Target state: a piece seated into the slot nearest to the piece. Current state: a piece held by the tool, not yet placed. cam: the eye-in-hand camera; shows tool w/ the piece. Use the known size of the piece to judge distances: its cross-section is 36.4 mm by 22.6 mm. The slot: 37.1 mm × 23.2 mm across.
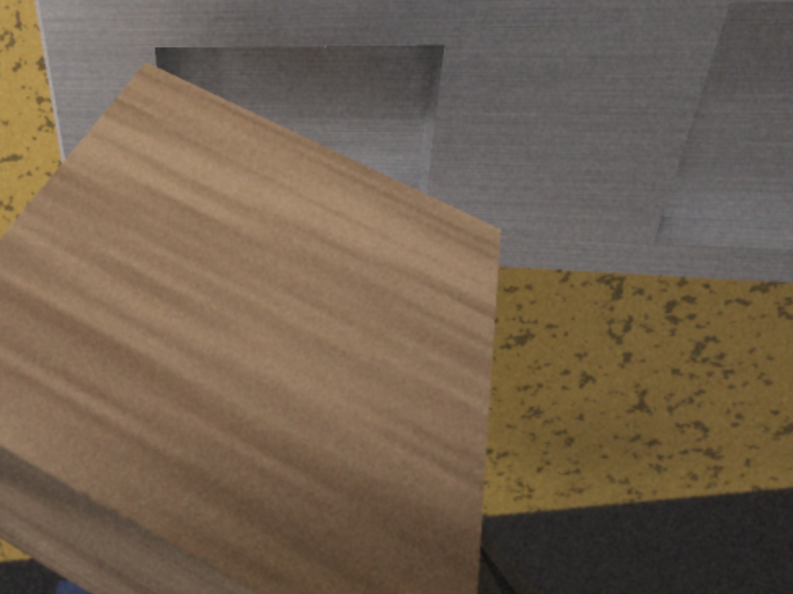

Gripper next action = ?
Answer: Tilt the piece's tail end 13 degrees right and 14 degrees closer to the camera, pivoting on its leading end. Turn it 22 degrees counterclockwise, as seen from its tail end. Shift the piece 0.0010 m right. Then slide it straight in.

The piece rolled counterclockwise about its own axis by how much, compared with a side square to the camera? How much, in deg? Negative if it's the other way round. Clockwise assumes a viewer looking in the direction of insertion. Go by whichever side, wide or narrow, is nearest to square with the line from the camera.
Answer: -4
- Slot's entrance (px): (292, 127)
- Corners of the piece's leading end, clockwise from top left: (146, 61), (500, 228), (386, 339), (111, 200)
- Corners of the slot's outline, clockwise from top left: (154, 47), (444, 45), (425, 204), (167, 194)
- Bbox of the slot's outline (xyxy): [154, 45, 444, 204]
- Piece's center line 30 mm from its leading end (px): (162, 483)
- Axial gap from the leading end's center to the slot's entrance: 0.0228 m
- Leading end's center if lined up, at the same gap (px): (285, 215)
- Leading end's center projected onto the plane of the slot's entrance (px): (285, 124)
